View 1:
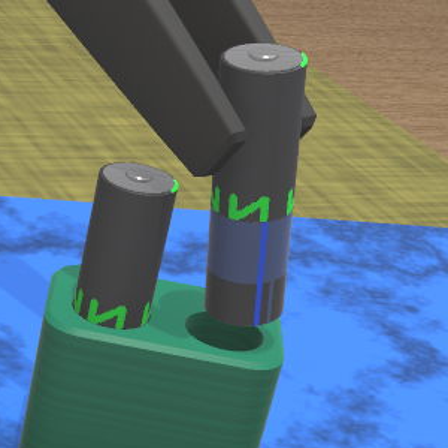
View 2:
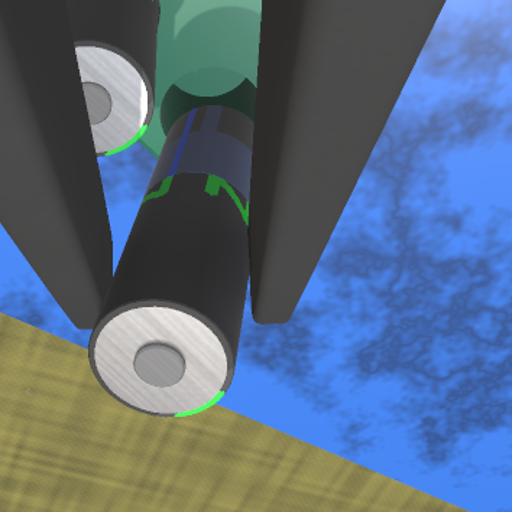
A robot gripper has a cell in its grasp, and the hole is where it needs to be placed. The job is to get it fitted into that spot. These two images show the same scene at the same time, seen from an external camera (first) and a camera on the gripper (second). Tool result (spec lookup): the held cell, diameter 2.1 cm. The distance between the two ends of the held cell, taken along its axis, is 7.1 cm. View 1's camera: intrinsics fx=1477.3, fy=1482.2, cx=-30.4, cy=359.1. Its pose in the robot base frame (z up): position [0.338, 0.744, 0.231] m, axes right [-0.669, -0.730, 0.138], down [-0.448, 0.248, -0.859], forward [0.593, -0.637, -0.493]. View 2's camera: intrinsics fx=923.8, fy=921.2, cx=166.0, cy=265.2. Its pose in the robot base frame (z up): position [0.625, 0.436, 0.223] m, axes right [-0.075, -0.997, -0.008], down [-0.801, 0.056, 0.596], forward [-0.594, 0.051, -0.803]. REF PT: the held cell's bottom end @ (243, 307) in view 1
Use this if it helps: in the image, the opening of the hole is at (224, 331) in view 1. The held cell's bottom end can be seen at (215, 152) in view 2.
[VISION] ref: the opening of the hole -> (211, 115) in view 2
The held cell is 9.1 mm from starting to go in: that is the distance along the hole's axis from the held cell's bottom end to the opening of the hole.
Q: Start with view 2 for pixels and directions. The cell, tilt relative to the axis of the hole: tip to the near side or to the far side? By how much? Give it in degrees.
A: 5° to the far side

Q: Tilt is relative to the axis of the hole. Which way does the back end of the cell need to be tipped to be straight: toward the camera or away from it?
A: The back end needs to be tipped away from the camera.

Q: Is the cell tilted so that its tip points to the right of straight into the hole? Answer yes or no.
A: yes

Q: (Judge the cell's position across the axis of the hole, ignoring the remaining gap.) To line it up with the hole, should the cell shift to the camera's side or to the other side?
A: the camera's side

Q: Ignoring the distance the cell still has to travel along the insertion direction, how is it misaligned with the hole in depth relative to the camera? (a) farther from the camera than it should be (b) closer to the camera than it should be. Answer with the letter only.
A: a
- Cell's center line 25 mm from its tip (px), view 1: (250, 223)
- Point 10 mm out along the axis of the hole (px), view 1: (232, 298)
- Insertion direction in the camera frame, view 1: [-0.14, 0.86, 0.49]
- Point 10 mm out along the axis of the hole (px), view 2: (213, 138)
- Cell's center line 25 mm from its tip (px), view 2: (200, 210)
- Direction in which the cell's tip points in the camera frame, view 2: [0.16, -0.53, 0.84]
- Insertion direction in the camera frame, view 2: [0.01, -0.60, 0.80]
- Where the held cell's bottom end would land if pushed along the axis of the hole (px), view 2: (214, 131)
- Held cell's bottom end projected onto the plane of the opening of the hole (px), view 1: (235, 336)

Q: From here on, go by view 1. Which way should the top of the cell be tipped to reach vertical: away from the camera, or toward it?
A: away

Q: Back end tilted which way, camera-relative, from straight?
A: Toward the camera.
